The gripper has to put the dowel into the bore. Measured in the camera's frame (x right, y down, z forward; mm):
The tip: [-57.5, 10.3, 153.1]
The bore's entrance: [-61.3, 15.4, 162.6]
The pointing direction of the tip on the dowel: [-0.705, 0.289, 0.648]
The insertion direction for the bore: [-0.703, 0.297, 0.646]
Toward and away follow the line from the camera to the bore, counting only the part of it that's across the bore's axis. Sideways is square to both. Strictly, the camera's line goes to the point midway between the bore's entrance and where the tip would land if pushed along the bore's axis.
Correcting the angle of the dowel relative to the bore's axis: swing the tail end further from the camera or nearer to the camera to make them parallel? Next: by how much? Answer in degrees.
0°
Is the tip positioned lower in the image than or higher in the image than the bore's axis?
Higher
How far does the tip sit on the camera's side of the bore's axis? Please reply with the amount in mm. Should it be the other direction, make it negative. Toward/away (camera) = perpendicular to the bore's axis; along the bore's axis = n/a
3.2
